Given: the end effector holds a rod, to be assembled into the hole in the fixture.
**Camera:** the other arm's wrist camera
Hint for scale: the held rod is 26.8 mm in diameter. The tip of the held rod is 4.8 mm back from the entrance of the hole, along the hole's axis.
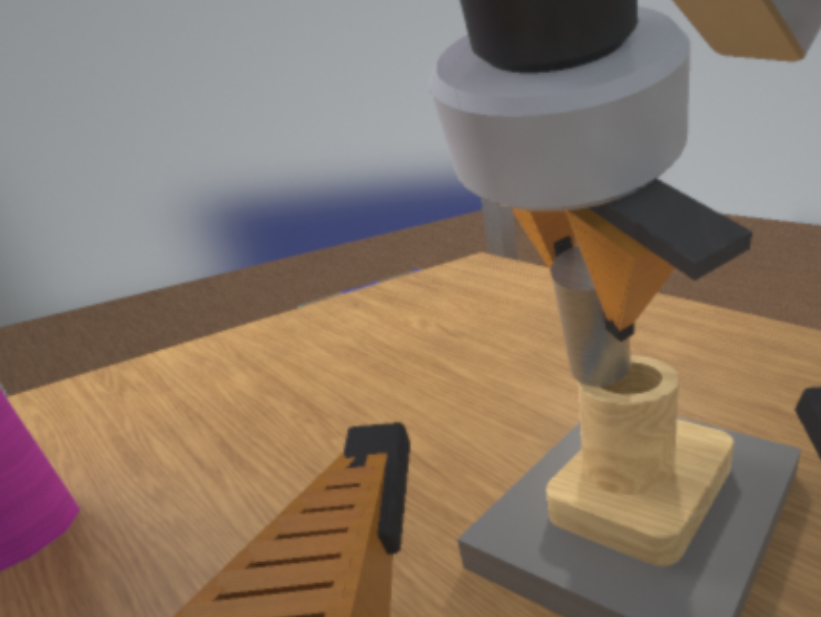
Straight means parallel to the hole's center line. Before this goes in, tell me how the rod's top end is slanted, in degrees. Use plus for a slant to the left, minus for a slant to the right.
+4°
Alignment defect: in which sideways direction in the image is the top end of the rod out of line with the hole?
Left
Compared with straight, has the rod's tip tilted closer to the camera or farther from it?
Farther from the camera.
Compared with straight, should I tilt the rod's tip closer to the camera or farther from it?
Closer to the camera.
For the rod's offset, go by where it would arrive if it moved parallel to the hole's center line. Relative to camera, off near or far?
Far
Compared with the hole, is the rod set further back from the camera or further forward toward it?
Further back
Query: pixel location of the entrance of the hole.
(628, 377)
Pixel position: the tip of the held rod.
(600, 363)
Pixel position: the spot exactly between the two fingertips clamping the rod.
(591, 306)
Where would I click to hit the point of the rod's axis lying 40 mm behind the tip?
(590, 290)
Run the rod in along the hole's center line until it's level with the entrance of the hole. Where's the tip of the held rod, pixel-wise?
(600, 373)
